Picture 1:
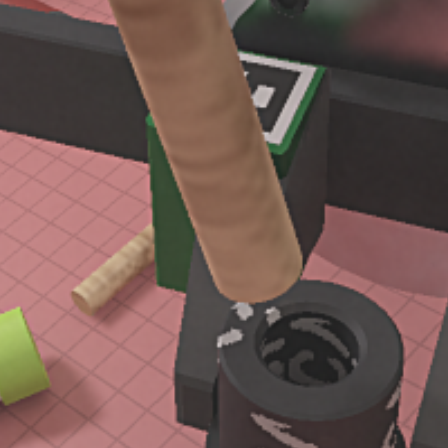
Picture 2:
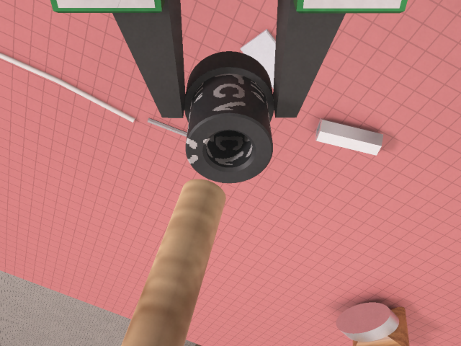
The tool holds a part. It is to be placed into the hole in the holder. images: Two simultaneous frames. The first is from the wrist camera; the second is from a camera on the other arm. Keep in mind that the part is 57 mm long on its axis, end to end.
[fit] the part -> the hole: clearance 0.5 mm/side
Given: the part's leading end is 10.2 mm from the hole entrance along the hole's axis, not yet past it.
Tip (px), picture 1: x=257, y=267
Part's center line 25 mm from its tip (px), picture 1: x=183, y=53
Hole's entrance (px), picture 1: x=310, y=343
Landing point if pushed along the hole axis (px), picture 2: x=206, y=159
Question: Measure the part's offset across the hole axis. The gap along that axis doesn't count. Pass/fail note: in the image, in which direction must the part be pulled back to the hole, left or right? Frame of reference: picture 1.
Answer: Right
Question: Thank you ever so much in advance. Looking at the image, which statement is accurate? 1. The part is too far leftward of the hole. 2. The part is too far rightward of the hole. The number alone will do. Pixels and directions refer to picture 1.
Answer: 1
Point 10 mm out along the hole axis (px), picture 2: x=229, y=185
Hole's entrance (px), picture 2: x=229, y=151
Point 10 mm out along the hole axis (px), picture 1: x=313, y=266
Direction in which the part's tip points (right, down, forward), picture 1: [0.30, 0.76, 0.58]
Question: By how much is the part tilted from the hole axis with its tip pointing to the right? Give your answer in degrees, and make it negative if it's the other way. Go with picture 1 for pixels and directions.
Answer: 13.6
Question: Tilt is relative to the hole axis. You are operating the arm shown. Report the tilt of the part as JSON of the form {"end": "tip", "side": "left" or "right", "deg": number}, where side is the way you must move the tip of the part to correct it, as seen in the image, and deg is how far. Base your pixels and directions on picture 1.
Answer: {"end": "tip", "side": "left", "deg": 13.6}
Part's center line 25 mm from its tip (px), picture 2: x=159, y=326
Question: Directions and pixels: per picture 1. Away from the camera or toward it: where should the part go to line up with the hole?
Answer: Away from it
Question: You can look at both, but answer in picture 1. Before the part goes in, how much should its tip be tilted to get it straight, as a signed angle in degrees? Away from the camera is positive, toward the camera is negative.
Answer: -2.8°
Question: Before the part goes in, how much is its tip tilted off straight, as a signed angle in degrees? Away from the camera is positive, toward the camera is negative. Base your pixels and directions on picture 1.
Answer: +2.8°
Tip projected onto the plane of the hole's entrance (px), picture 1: x=257, y=345
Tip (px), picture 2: x=204, y=194
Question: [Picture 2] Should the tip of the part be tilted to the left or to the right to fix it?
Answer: The tip should be tilted to the left.
